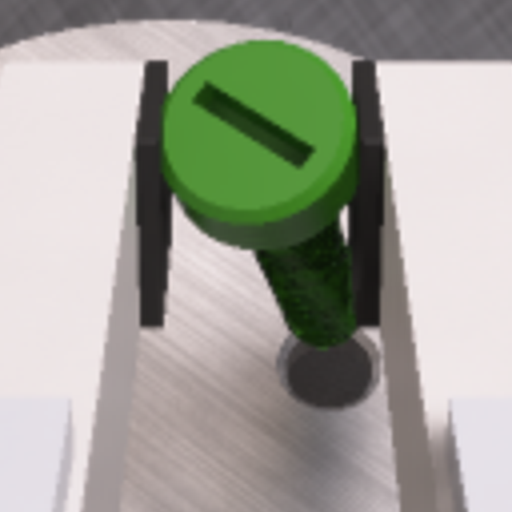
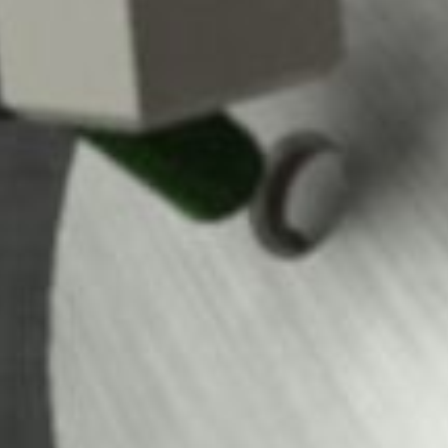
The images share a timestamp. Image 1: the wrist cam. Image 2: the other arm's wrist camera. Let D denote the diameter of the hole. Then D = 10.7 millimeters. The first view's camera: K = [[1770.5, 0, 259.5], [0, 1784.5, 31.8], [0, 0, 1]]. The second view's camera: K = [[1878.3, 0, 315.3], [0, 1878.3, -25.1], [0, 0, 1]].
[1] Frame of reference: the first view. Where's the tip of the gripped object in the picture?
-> [324, 308]
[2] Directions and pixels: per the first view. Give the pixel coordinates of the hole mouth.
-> [329, 364]
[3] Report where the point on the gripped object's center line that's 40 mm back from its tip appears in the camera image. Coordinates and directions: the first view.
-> [268, 165]
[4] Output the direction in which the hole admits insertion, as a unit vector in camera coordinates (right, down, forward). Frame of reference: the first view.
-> [0.00, 0.67, 0.74]
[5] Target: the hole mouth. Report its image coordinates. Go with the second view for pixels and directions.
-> [296, 194]
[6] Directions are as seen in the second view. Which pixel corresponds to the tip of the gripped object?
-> [221, 176]
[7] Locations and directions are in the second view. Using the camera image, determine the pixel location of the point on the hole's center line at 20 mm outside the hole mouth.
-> [150, 152]
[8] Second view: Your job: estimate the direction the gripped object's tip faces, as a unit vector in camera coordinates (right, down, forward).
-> [0.45, 0.47, 0.76]
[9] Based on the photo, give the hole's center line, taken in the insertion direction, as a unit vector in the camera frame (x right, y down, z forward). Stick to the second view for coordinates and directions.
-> [0.64, 0.27, 0.72]
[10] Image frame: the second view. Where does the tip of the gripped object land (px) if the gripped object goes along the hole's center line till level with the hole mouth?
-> [301, 199]
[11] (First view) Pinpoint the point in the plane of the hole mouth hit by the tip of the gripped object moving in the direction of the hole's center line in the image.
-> [322, 361]
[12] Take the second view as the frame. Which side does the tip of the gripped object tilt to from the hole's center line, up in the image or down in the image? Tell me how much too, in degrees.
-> down, 14 degrees
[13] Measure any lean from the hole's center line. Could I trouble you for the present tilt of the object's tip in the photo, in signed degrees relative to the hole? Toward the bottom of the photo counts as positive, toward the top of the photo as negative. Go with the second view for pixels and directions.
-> +14°
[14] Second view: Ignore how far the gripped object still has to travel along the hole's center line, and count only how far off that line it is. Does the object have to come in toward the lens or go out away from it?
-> out
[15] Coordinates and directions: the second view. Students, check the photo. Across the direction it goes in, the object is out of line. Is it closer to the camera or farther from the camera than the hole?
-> Closer
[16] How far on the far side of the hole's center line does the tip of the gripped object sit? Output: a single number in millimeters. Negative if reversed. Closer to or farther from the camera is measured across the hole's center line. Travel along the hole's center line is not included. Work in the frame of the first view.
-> 0.4
